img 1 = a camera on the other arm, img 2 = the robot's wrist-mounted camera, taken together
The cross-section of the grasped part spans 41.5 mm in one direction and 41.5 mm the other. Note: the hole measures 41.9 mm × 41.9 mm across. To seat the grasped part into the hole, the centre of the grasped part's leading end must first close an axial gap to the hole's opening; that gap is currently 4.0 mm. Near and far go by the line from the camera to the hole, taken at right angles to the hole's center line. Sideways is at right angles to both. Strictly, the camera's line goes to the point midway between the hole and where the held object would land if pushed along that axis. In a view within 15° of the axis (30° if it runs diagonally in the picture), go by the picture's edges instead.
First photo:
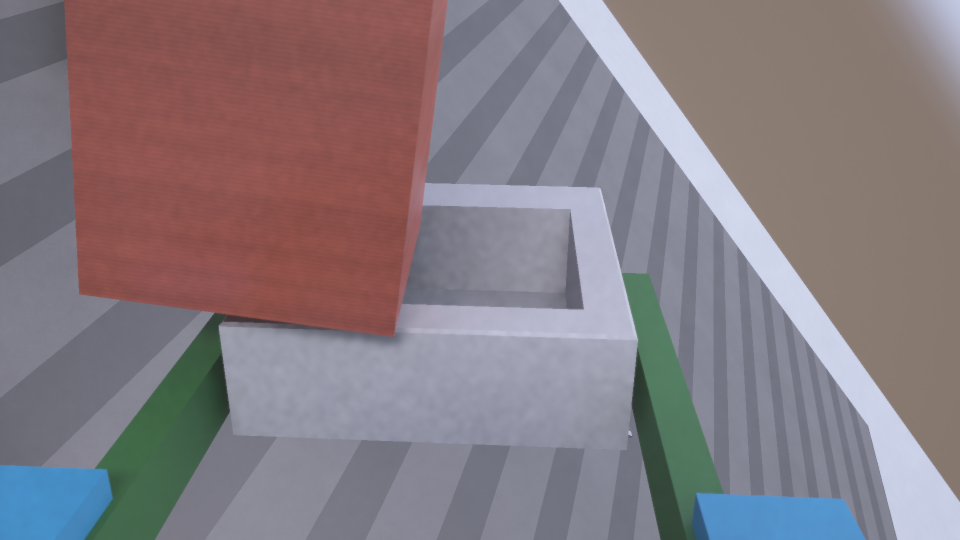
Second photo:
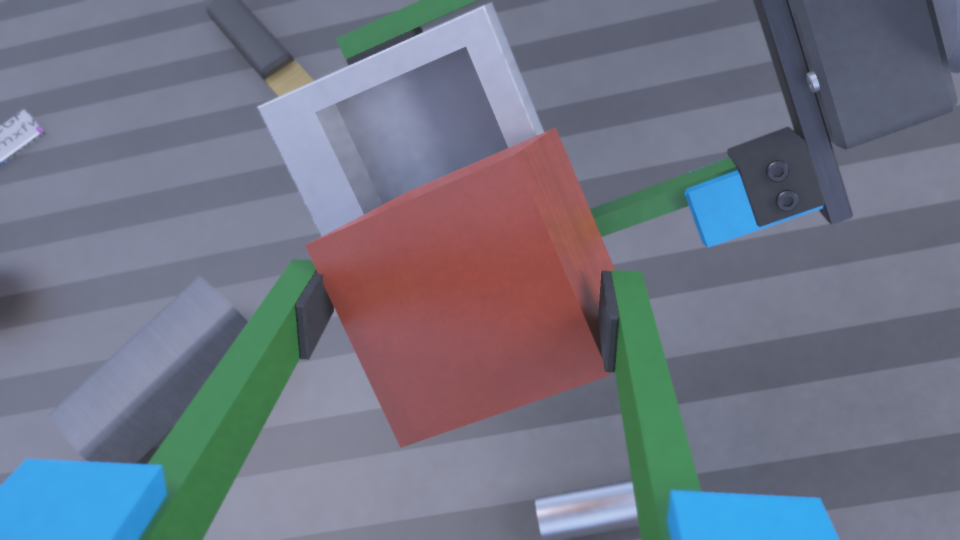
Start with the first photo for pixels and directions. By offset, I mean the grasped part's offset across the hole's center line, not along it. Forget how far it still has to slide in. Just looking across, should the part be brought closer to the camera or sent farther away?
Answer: farther away
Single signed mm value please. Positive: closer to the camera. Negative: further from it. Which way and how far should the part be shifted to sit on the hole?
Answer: -9
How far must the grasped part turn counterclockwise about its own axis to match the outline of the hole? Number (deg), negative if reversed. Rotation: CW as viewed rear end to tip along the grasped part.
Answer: -2
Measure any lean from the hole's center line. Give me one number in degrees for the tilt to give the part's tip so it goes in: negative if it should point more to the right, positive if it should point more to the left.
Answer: -8°
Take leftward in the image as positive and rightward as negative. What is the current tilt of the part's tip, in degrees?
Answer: 8°
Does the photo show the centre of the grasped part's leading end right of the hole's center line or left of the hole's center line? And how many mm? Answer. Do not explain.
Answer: 28 mm left
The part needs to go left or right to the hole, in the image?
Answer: Right
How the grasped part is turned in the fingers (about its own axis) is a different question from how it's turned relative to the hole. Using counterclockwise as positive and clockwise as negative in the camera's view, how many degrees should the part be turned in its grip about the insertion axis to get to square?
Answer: -25°
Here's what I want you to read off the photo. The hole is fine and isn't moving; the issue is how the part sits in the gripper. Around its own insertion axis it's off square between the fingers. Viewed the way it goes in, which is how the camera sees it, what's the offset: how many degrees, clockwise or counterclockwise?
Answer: 25 degrees counterclockwise
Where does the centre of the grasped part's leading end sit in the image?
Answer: (275, 255)
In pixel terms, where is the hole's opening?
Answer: (452, 249)
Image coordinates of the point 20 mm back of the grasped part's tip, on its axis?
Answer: (281, 130)
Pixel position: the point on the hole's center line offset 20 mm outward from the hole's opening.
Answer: (452, 134)
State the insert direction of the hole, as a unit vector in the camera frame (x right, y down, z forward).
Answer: [-0.01, 0.91, 0.42]
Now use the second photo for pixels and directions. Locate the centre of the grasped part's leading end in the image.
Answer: (512, 235)
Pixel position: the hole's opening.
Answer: (423, 157)
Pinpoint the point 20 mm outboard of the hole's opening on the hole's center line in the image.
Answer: (408, 176)
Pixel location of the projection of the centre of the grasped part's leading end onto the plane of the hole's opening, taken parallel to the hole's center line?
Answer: (513, 231)
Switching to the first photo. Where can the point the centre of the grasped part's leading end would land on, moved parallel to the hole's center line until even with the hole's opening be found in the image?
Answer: (277, 279)
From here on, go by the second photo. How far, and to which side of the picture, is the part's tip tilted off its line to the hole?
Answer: 7° to the right
